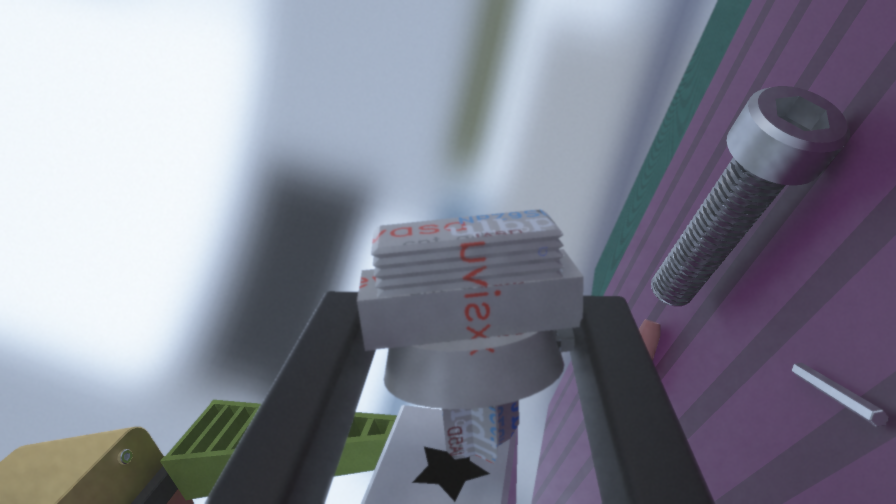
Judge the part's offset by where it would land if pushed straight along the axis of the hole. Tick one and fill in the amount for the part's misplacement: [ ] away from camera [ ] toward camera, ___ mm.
Toward camera, 1.1 mm

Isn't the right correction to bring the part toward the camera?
No

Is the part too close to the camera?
Yes.

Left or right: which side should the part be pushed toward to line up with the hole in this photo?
left

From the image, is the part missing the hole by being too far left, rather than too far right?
No

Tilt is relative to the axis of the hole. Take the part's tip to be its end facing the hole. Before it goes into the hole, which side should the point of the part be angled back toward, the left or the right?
It should be angled back toward the left.

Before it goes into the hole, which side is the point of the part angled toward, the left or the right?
It's angled toward the right.

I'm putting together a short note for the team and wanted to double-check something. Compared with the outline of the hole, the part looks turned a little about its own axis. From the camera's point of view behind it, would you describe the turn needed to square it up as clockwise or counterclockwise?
Clockwise

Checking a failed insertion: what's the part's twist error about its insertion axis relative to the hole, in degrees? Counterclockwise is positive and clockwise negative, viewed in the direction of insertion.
17°

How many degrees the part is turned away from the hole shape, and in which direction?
17° counterclockwise
